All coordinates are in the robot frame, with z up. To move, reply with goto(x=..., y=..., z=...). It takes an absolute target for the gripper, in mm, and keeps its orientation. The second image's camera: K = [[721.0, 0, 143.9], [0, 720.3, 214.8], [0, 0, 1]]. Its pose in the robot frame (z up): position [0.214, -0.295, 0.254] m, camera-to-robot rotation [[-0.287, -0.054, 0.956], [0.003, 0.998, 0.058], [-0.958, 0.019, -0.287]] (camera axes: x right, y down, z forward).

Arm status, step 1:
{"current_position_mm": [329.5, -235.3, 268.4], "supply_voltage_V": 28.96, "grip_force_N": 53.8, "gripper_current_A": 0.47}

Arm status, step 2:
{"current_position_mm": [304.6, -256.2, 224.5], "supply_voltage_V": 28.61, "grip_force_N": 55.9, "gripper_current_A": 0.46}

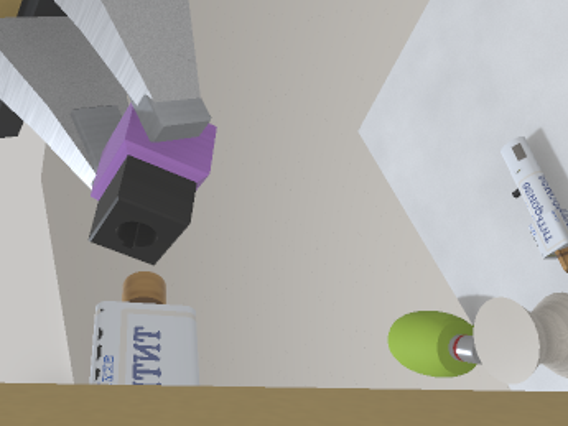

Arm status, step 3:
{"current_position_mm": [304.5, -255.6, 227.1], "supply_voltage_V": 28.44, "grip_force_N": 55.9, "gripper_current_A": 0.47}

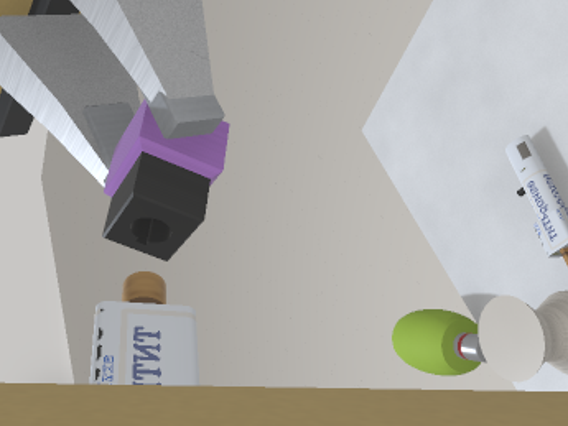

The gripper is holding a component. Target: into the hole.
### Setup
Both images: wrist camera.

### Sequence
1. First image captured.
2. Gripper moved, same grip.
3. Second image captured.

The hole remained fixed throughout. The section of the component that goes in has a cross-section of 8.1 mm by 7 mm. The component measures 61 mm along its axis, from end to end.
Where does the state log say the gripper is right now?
[304.5, -255.6, 227.1]

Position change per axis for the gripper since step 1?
[-25.0, -20.3, -41.3]

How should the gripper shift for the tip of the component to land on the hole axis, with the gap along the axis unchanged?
goto(x=306.7, y=-254.1, z=227.5)

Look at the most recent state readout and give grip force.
55.9 N

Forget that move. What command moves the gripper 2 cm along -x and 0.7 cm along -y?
goto(x=284.5, y=-262.6, z=227.1)
